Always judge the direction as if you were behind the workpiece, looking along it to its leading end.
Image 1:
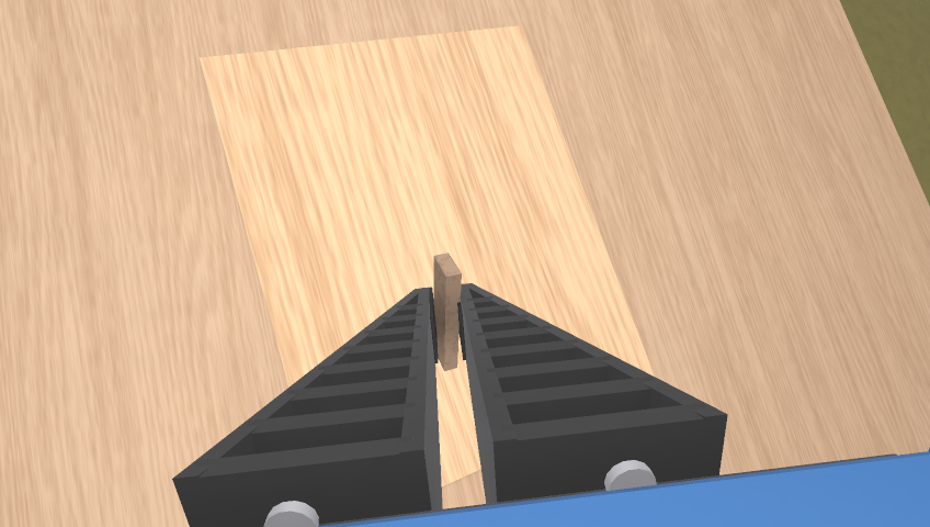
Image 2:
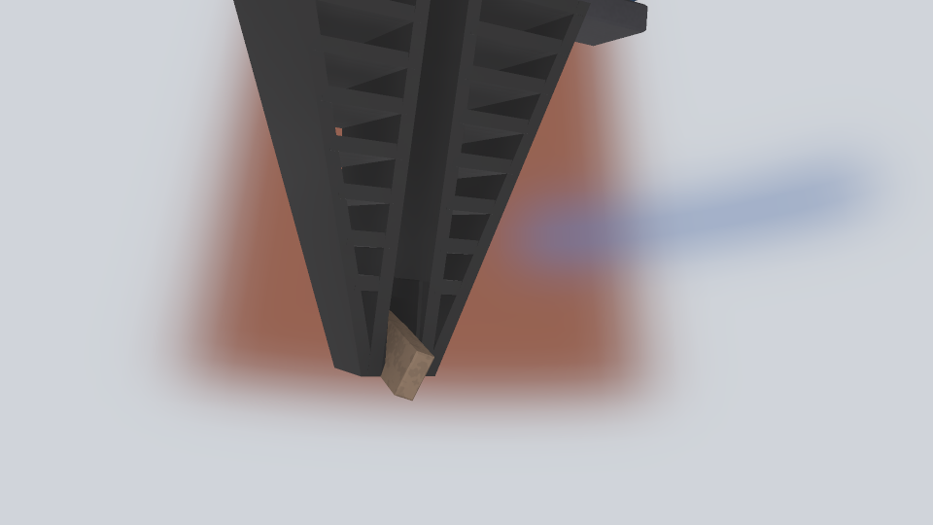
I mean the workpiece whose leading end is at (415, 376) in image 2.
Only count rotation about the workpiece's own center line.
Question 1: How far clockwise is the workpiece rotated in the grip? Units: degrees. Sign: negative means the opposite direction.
-16
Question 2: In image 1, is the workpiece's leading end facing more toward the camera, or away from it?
away
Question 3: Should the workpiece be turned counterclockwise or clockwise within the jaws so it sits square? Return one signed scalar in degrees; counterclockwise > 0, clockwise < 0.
-16
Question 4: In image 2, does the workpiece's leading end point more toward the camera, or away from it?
toward
